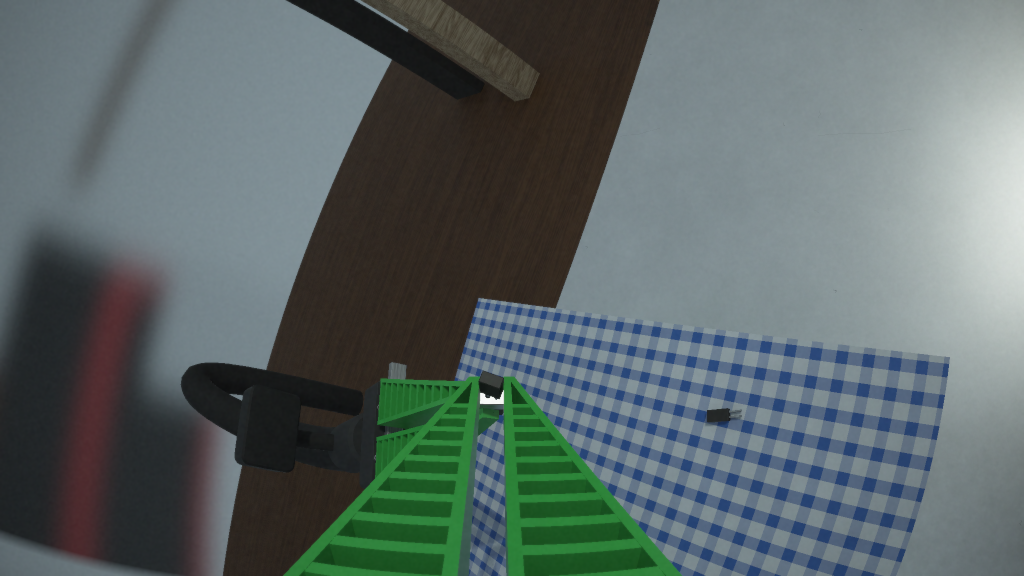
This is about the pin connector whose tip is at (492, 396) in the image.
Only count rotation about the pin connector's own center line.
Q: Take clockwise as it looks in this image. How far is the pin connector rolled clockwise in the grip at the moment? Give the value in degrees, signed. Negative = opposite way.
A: +20
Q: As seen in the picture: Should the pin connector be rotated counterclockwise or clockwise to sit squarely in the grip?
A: Counterclockwise
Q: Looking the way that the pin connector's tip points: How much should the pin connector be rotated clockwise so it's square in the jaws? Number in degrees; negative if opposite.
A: -20
